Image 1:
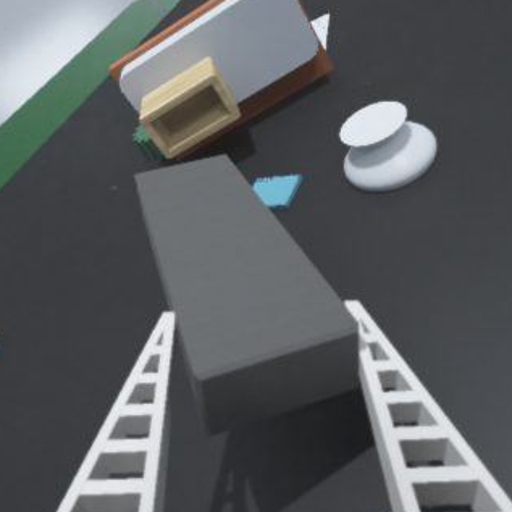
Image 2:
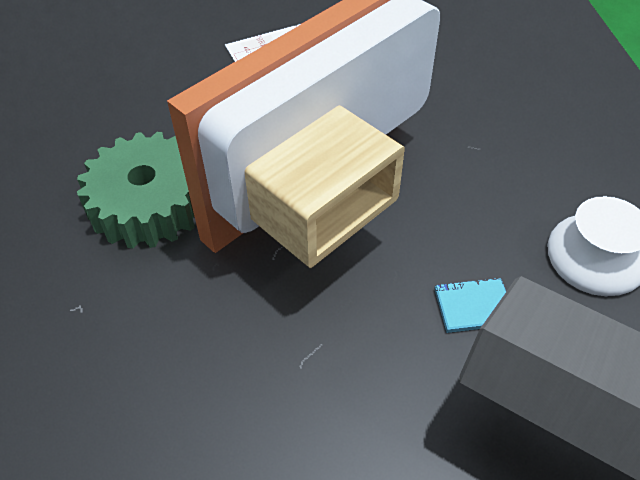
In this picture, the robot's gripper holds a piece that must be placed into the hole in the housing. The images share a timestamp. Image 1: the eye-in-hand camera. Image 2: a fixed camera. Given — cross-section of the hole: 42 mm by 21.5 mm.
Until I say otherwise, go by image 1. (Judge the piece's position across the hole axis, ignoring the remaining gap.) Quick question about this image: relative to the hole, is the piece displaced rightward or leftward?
It's displaced leftward.
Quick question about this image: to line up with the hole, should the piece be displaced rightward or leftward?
It should be displaced rightward.
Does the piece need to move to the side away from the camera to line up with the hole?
No
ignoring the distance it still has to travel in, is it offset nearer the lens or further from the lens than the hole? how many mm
further from the lens, 3.1 mm
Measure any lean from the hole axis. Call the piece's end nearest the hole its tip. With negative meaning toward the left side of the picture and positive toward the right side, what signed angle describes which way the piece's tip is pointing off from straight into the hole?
-11°
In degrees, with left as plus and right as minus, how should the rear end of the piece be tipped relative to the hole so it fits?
+11°
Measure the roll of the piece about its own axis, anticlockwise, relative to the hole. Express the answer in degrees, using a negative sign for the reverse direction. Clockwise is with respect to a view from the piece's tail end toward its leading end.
-26
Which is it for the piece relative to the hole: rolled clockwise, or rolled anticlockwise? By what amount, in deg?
26° clockwise
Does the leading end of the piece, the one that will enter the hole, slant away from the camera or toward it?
away
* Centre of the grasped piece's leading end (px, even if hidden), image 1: (183, 184)
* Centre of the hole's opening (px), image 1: (190, 118)
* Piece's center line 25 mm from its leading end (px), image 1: (196, 209)
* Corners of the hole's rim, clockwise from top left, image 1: (148, 123), (211, 84), (231, 114), (169, 151)
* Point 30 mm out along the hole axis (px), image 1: (192, 142)
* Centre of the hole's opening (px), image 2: (356, 207)
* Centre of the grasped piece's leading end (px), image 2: (488, 324)
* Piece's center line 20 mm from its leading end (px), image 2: (547, 354)
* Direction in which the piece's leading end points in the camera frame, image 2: [-0.83, -0.42, 0.36]
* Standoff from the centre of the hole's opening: 65.1 mm
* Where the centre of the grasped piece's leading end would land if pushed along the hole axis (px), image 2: (344, 216)
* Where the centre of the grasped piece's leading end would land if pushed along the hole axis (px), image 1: (180, 124)
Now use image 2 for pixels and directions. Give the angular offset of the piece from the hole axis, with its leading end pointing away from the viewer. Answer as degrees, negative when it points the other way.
-7
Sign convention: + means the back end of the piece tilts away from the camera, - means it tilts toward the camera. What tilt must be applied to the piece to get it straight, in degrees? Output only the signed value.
-7
